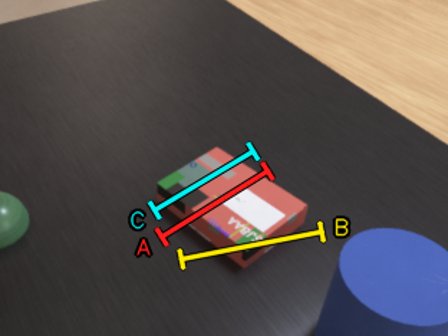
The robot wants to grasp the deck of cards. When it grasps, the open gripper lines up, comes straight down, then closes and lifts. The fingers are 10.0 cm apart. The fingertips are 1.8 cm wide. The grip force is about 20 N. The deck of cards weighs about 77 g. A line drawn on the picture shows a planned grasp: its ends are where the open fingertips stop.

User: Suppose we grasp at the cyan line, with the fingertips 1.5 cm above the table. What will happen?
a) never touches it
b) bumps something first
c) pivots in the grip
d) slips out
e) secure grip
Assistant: e
